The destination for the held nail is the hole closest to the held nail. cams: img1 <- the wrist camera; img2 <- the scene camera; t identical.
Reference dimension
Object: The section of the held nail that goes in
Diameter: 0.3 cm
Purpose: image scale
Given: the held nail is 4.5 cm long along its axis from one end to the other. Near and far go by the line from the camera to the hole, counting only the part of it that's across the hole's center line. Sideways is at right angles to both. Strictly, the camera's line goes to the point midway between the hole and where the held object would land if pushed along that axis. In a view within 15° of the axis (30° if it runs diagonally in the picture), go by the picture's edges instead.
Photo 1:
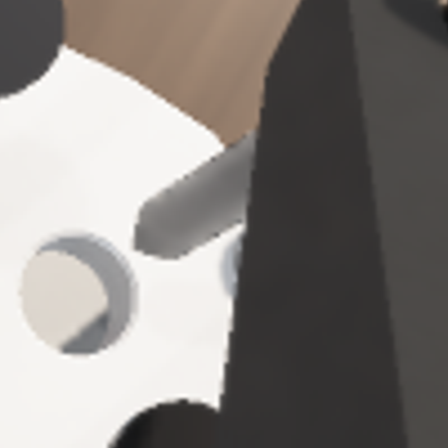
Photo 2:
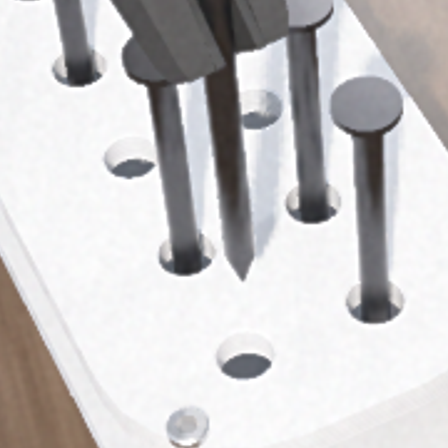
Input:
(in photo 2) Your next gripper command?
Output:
It's lined up and straight, so slide it straight in.
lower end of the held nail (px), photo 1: [136, 246]
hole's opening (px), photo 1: [77, 295]
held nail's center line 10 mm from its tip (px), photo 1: [208, 201]
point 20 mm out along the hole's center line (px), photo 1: [217, 209]
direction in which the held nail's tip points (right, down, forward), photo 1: [-0.27, 0.34, 0.90]
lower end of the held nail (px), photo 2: [243, 281]
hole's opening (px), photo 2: [244, 354]
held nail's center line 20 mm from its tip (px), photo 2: [227, 144]
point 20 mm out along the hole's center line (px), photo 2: [229, 228]
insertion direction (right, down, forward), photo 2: [0.01, 0.61, 0.79]
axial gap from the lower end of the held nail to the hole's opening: 1.12 cm
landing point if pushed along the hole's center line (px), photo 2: [251, 349]
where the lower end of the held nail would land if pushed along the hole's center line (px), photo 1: [61, 292]
